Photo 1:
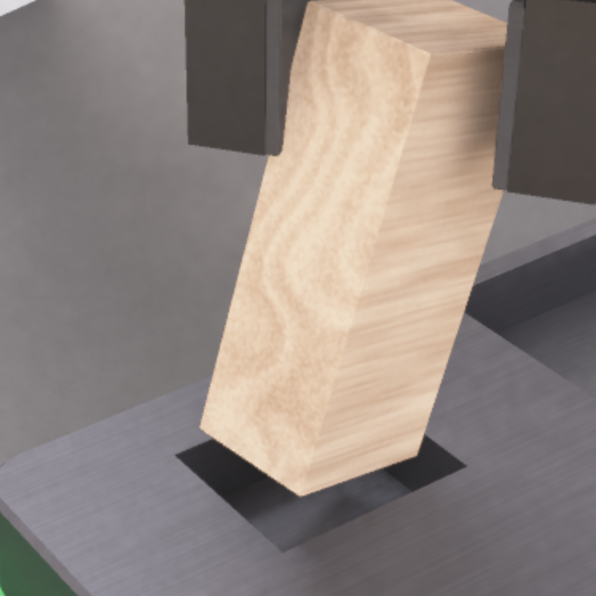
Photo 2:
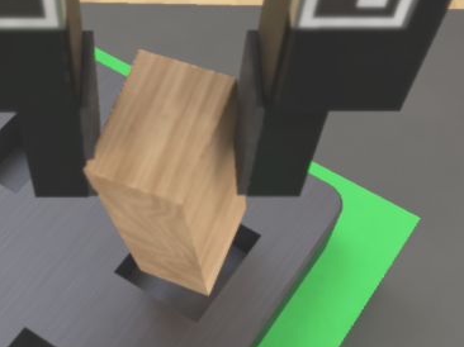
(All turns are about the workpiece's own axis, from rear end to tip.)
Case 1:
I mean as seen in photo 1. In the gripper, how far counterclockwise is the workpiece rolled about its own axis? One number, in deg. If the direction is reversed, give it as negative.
-24
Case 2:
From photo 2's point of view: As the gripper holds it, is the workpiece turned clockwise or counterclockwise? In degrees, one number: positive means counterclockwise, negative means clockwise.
-24
